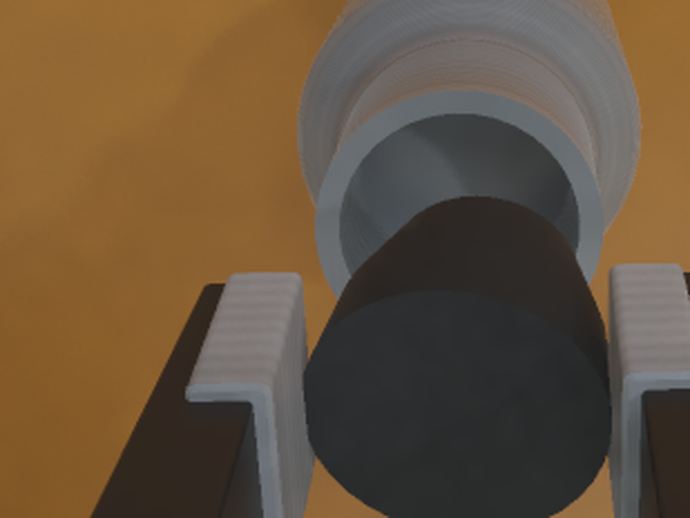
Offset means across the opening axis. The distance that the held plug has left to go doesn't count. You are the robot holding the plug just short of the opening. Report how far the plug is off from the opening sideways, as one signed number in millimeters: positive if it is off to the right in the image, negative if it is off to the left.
+3.4 mm
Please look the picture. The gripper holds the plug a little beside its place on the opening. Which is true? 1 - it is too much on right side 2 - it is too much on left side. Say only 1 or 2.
1
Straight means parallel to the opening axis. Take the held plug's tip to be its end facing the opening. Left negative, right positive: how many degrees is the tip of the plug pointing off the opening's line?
5°
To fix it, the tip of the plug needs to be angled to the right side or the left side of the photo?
It needs to be angled to the left side.
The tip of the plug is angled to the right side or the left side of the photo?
It is angled to the right side.
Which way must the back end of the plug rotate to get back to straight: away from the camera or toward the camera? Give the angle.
Toward the camera, 13°
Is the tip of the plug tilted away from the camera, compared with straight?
No
